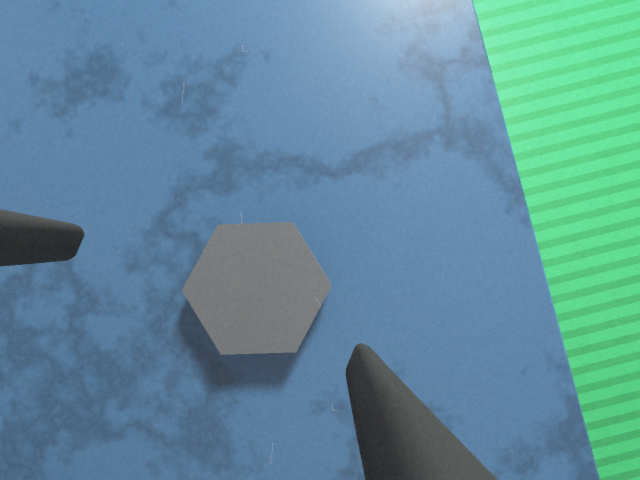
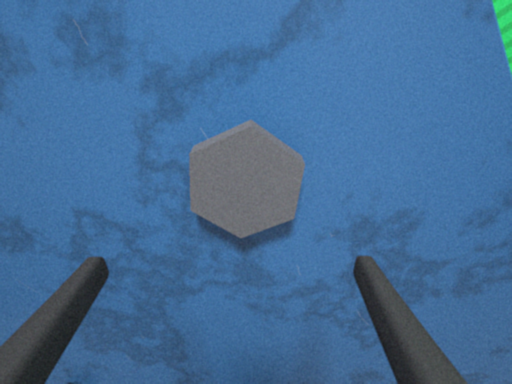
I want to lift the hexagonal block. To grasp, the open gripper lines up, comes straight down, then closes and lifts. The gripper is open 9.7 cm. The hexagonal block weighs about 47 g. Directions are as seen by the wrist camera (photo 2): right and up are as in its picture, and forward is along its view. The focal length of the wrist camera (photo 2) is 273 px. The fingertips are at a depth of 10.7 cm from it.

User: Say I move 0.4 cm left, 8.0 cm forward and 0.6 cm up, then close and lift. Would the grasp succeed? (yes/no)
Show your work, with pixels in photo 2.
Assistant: Open fingertips: (164, 225) and (306, 225)
Their height above the table: 0.6 cm
Way in: clear.
The fingers overlap it by 0.7 cm from their tips.
They meet a corner or a slope.
That's too steep for friction to hold.
Answer: no

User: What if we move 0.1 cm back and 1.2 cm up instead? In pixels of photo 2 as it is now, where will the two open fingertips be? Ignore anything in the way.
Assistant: (105, 234) and (355, 233)

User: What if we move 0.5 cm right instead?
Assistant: (120, 265) and (367, 264)
